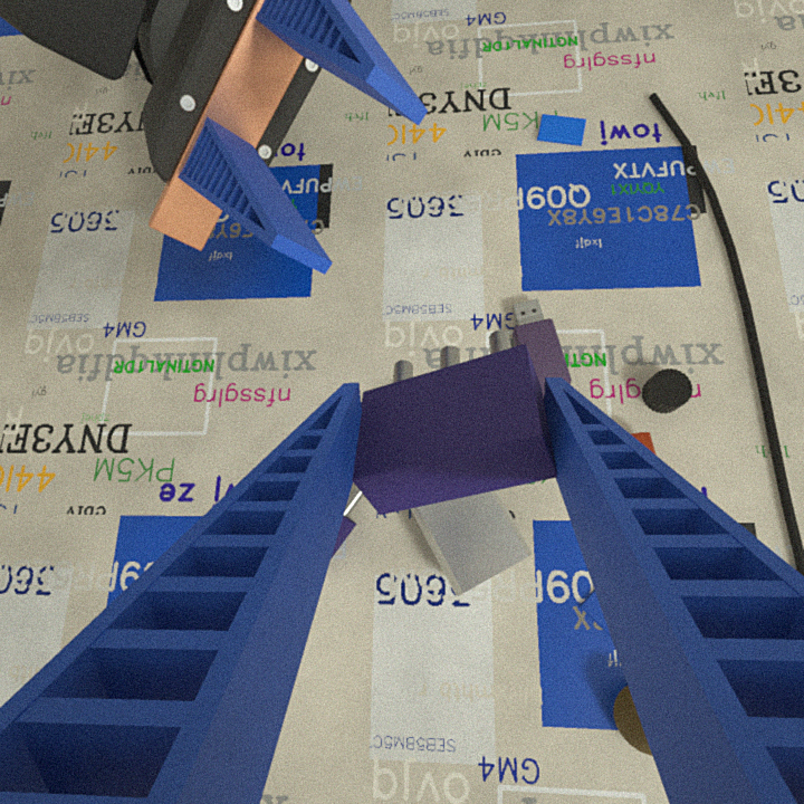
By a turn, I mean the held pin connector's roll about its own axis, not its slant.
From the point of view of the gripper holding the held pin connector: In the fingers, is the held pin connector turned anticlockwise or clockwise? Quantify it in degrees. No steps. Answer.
anticlockwise, 19 deg

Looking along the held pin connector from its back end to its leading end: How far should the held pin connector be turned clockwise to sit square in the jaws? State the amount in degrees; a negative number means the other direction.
19

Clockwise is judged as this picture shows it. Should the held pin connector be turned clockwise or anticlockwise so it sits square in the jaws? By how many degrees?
clockwise, 19 deg
